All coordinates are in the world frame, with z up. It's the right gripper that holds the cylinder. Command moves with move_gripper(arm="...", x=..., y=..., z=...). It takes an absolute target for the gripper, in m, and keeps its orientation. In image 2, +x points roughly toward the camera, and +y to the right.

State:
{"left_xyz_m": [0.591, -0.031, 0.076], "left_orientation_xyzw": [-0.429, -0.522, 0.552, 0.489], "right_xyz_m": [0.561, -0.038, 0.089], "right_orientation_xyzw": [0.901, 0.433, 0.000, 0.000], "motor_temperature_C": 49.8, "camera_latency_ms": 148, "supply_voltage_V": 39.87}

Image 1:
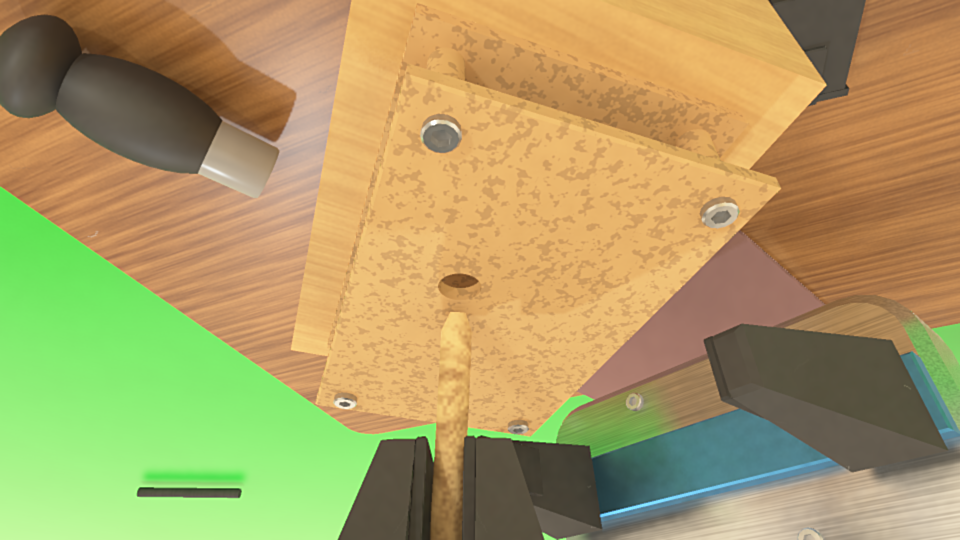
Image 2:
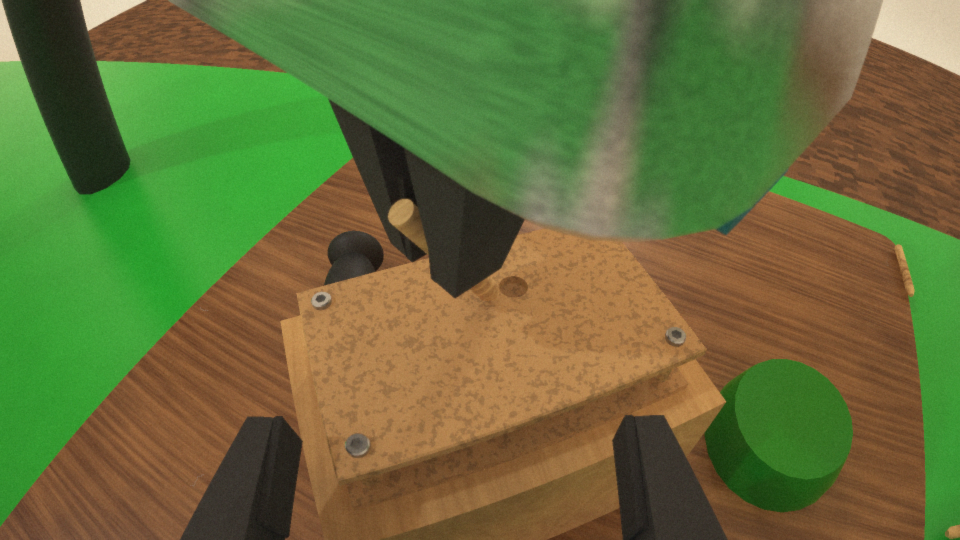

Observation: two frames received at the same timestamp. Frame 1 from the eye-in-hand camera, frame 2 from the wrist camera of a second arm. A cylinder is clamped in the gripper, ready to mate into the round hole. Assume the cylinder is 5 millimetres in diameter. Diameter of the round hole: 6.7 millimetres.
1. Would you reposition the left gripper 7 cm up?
move_gripper(arm="left", x=0.591, y=-0.031, z=0.146)
